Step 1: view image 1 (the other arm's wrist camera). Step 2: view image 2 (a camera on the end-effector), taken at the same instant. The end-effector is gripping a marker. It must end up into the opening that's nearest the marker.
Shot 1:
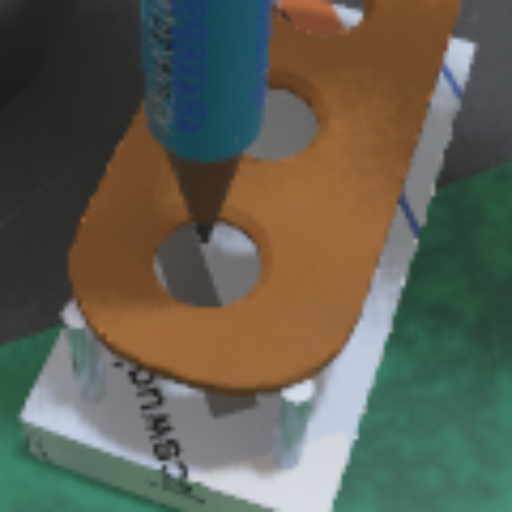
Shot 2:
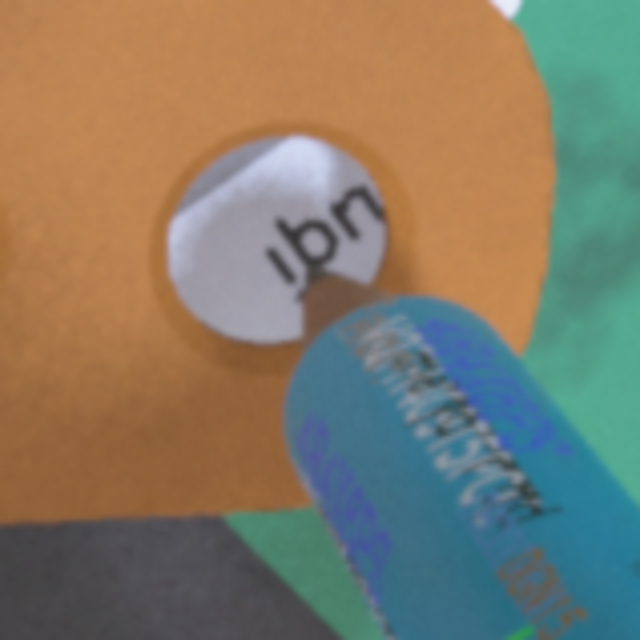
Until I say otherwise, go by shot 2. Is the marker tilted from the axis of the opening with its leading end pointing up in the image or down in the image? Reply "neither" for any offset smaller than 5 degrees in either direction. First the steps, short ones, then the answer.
Leading end at [314, 275]
50 mm back along its center line: [480, 524]
If it were straight, that would be at [494, 518]
The difference has a component of 4.4 px down in the image
At about 16.12 px/mm, that's 4.4 / 16.12 = 0.3 mm
Its back end leans asin(0.3 / 50) = 0° that way
=> neither
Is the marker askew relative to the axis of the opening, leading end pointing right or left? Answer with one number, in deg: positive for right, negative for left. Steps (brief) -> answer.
Leading end at [314, 275]
50 mm back along its center line: [480, 524]
If it were straight, that would be at [494, 518]
The difference has a component of 14.0 px left
At about 17.15 px/mm, that's 14.0 / 17.15 = 0.8 mm
Its back end leans asin(0.8 / 50) = 1° that way, so its leading end points right
=> +1
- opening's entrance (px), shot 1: [208, 255]
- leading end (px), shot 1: [204, 239]
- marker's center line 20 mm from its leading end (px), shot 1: [204, 159]
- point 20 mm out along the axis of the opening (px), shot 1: [208, 181]
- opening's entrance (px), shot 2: [285, 249]
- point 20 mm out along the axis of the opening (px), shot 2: [343, 329]
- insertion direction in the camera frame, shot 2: [-0.41, -0.20, 0.89]
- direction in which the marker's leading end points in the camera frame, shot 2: [-0.39, -0.21, 0.90]
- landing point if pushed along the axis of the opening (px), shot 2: [297, 253]
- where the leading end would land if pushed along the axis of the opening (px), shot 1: [204, 259]
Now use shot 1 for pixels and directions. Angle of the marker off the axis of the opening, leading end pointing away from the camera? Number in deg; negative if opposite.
-1
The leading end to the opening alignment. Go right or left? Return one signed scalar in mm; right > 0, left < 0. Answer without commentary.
+0.6
